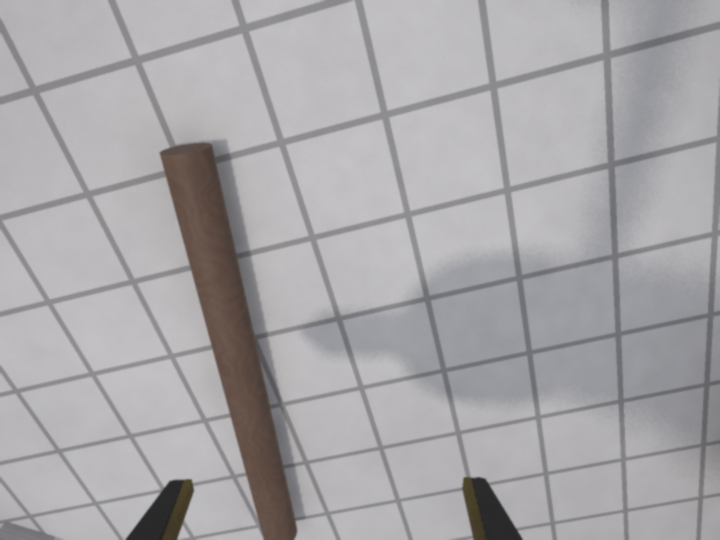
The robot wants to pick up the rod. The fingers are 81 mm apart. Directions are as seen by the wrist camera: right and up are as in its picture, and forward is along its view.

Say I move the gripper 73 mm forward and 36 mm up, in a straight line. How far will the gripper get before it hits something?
About 67 mm

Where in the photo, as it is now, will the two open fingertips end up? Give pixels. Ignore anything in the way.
(246, 334) and (428, 333)

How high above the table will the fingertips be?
5 mm
